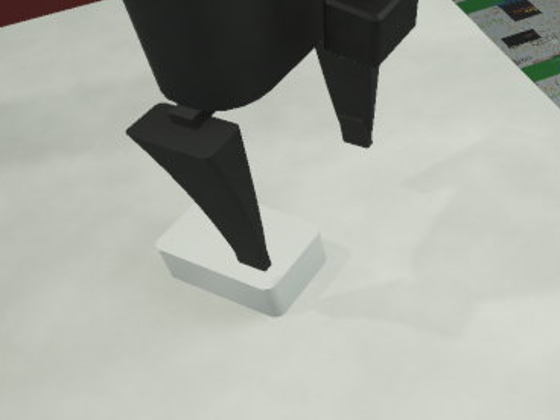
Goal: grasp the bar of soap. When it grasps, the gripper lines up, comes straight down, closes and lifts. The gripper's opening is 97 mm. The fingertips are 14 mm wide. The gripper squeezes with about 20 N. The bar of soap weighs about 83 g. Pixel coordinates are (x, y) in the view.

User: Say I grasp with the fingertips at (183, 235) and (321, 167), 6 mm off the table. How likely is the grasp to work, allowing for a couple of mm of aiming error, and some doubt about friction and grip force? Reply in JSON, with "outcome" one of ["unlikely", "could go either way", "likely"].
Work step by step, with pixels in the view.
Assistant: Way in: a finger hits the bar of soap at (177, 221).
Answer: {"outcome": "unlikely"}
